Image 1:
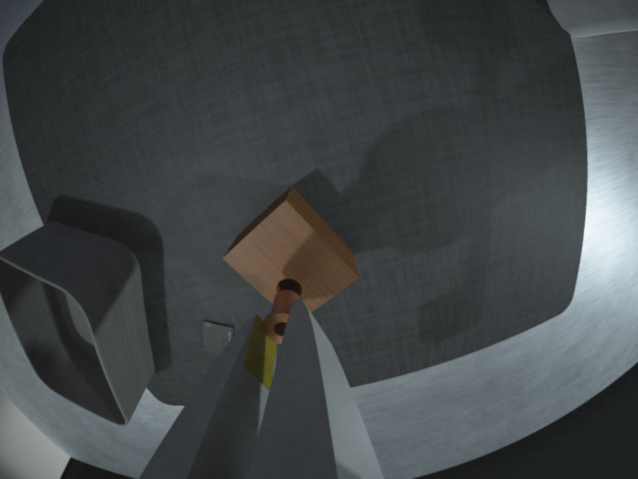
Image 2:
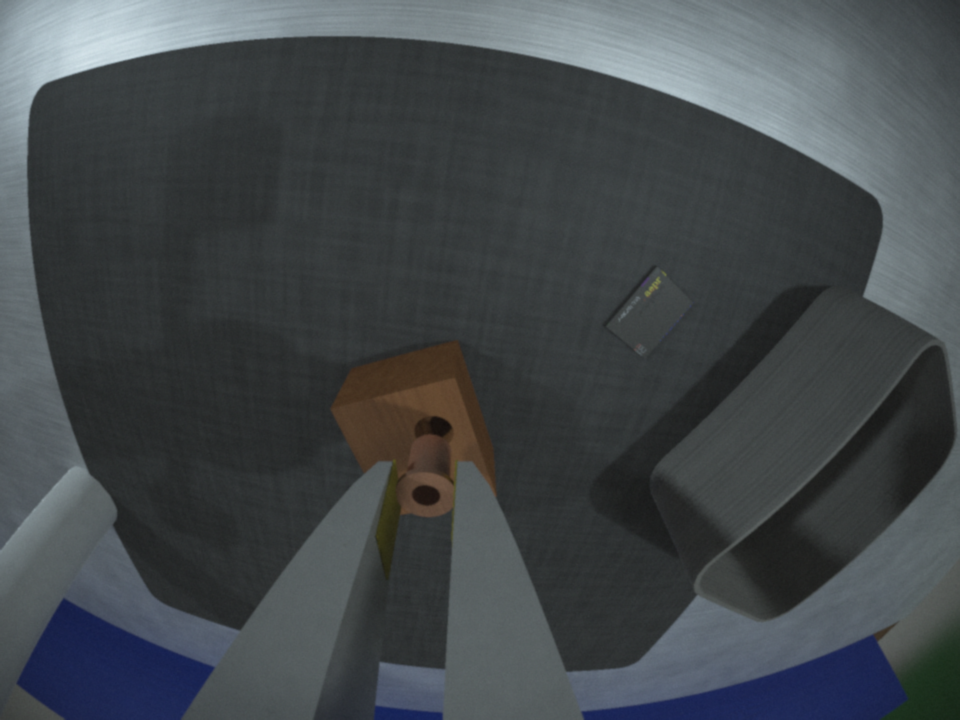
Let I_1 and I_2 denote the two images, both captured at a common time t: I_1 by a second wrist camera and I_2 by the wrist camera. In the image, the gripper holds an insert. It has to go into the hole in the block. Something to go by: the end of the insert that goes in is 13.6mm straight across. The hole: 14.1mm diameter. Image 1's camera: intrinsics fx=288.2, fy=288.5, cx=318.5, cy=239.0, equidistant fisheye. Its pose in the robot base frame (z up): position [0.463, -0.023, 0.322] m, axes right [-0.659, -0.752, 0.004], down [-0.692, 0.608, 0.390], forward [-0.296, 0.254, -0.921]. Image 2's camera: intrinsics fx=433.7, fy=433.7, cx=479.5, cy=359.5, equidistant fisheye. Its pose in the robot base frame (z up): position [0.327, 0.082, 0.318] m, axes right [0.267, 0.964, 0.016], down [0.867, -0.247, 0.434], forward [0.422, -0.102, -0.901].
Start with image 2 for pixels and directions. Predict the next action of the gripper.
It's lined up and straight, so slide it straight in.

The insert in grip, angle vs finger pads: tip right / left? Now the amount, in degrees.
0 deg
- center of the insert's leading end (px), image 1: [287, 301]
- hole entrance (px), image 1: [289, 289]
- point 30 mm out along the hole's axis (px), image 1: [283, 325]
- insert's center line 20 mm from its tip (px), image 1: [283, 326]
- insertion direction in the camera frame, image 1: [0.00, -0.39, 0.92]
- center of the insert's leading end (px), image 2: [431, 451]
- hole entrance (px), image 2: [433, 432]
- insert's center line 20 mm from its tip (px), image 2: [426, 491]
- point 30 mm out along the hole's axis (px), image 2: [426, 489]
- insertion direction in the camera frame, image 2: [-0.02, -0.43, 0.90]
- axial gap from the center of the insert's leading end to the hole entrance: 10.8 mm
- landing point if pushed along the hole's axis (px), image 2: [433, 432]
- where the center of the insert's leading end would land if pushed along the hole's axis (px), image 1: [289, 289]
